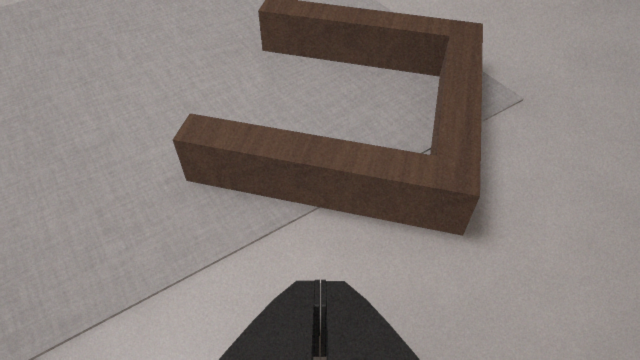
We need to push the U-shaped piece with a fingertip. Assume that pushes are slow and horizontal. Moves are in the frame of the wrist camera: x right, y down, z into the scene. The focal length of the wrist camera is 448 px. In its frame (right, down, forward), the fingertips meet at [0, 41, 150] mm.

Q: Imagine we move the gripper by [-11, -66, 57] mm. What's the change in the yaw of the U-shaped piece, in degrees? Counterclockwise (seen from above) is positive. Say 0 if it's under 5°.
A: -15
